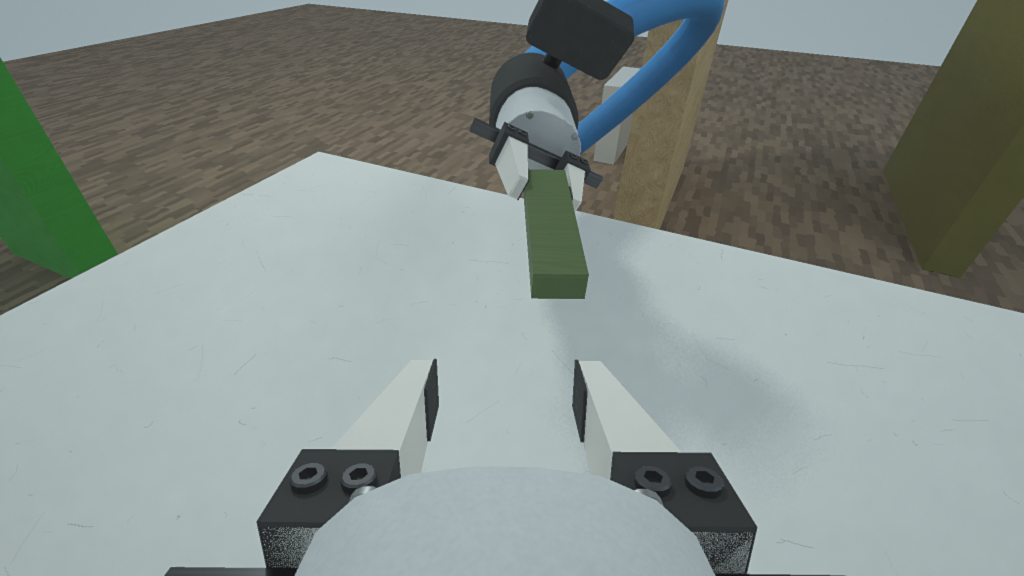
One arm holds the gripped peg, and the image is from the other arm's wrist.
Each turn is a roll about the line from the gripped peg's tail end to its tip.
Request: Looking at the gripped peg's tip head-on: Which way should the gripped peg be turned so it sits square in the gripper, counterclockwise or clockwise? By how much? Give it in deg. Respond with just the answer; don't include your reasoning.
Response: 24° clockwise
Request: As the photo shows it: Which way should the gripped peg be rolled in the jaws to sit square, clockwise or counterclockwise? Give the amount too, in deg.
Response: 24° clockwise
